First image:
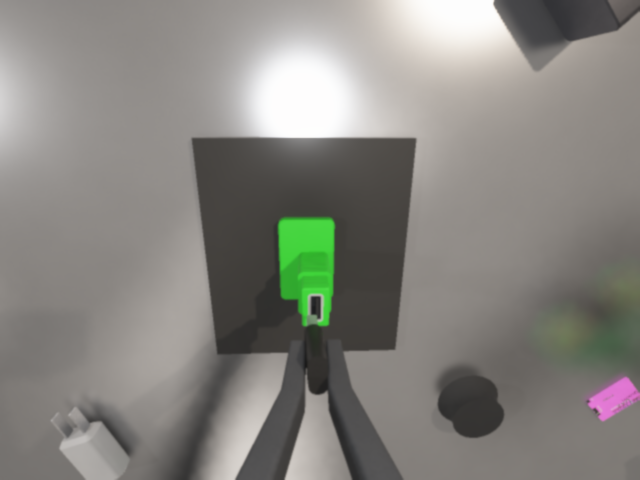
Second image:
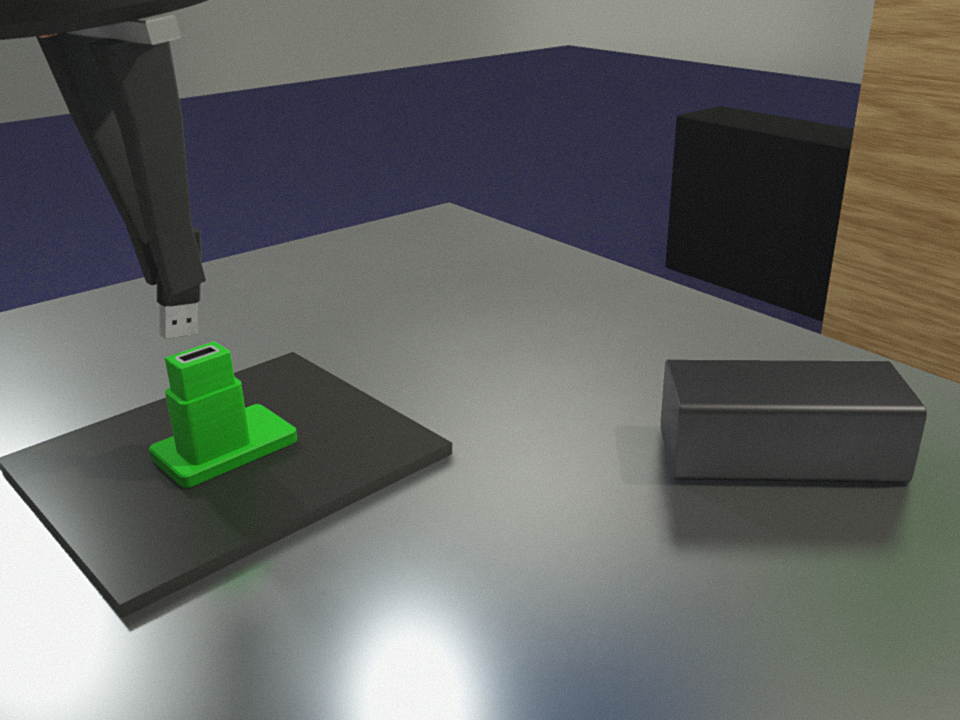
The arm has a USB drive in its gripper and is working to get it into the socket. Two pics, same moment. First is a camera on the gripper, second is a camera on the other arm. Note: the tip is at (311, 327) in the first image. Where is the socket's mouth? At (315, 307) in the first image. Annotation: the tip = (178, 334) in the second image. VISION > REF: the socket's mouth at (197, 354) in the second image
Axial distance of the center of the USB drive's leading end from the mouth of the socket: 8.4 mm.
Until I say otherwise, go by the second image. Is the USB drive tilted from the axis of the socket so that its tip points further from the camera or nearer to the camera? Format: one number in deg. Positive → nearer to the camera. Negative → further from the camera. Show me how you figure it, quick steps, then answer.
Tip at (178, 334)
10 mm back along its center line: (178, 307)
If it were straight, that would be at (173, 308)
The difference has a component of 0.4 px further from the camera
At about 1.07 px/mm, that's 0.4 / 1.07 = 0.4 mm
Its back end leans asin(0.4 / 10) = 2° that way, so its tip points nearer to the camera
=> 2

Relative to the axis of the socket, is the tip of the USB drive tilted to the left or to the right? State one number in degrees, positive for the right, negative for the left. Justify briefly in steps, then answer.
Tip at (178, 334)
10 mm back along its center line: (178, 307)
If it were straight, that would be at (173, 308)
The difference has a component of 5.1 px to the right
At about 3.07 px/mm, that's 5.1 / 3.07 = 1.7 mm
Its back end leans asin(1.7 / 10) = 10° that way, so its tip points to the left
=> -10

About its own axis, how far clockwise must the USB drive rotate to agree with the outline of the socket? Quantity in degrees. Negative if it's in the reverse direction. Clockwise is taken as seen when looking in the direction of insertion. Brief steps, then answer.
Across its tip, its midline runs from (162, 337) to (194, 332)
Matched to the socket, that would run from (161, 337) to (194, 332)
So it's rolled about 1° anticlockwise
=> 1
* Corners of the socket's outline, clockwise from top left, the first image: (310, 296), (321, 295), (320, 319), (310, 319)
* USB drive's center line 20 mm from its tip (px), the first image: (314, 350)
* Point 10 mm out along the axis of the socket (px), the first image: (316, 320)
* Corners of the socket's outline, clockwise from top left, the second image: (178, 357), (210, 346), (216, 350), (184, 361)
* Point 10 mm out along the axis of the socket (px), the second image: (193, 328)
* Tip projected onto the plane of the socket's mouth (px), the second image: (182, 356)
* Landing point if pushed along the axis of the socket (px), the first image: (311, 316)
